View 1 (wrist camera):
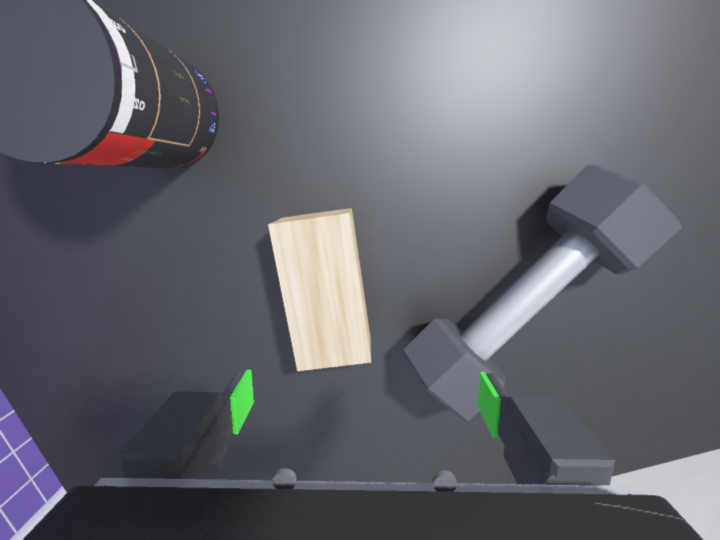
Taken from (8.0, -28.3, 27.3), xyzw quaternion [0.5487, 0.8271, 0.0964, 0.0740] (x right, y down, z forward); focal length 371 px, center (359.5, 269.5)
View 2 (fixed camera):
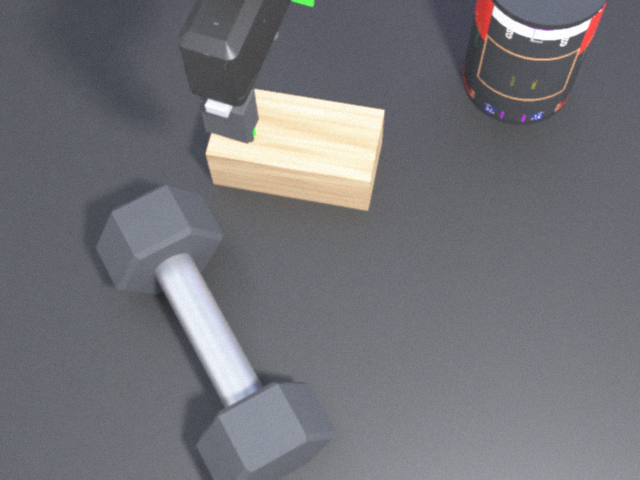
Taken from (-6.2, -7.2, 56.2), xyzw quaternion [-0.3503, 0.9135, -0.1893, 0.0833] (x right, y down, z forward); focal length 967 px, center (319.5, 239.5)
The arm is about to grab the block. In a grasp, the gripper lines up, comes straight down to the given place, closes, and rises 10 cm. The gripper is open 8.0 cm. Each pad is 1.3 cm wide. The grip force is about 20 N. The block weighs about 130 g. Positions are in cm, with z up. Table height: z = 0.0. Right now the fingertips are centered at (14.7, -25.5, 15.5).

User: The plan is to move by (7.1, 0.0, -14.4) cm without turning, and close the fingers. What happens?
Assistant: It slips out as the fingers close.

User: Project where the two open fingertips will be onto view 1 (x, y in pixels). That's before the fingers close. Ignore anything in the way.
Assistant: (277, 360) and (381, 361)
